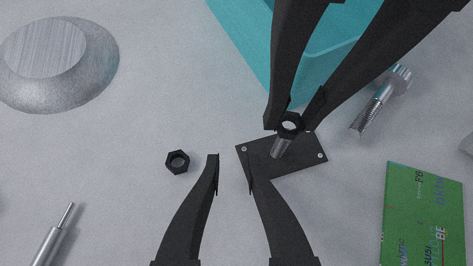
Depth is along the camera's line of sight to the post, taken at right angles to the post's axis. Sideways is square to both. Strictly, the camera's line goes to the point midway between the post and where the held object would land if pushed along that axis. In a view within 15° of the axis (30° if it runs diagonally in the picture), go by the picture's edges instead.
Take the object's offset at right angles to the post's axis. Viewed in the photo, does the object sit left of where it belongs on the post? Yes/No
Yes
